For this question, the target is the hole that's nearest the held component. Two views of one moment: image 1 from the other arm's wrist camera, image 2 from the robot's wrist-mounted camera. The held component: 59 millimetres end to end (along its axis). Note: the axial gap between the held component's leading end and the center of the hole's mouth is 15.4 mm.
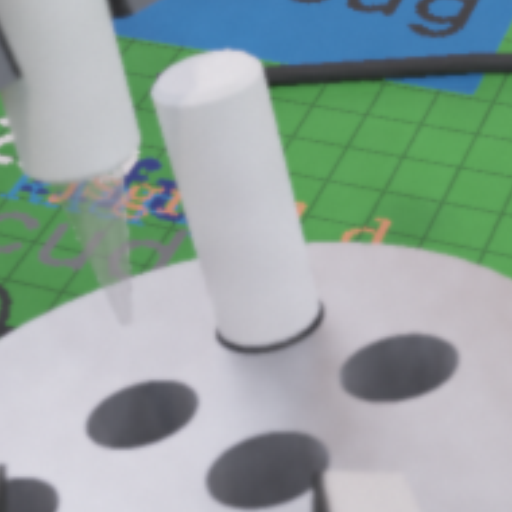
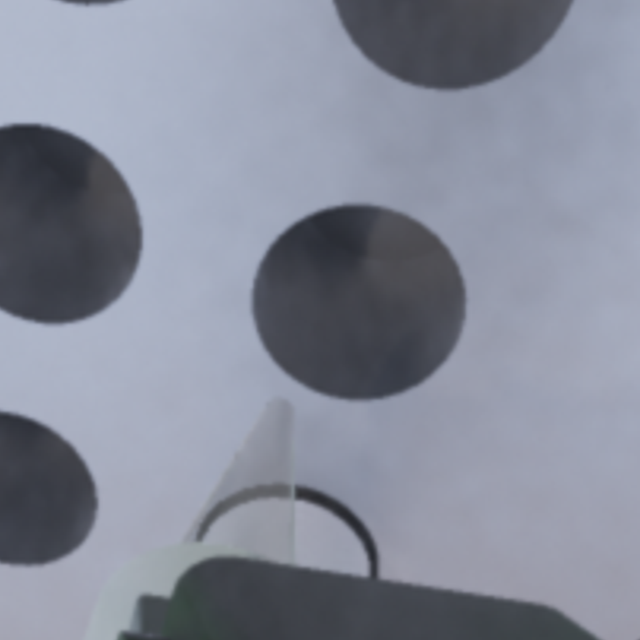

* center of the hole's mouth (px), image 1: (141, 413)
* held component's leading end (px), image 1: (126, 321)
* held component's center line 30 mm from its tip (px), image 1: (66, 97)
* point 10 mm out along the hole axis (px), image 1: (121, 350)
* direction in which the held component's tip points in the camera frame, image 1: [0.20, 0.82, 0.53]
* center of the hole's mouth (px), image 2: (357, 306)
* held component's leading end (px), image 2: (279, 409)
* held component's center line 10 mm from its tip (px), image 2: (253, 501)
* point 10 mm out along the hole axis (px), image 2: (339, 379)
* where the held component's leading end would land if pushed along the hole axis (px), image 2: (311, 295)
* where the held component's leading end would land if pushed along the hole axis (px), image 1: (158, 421)
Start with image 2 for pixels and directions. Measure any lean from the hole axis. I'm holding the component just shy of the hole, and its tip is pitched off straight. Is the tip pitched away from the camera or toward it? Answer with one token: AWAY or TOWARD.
TOWARD
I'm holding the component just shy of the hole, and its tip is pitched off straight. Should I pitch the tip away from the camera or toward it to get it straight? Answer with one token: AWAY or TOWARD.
AWAY
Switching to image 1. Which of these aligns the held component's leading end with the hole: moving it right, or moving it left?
left
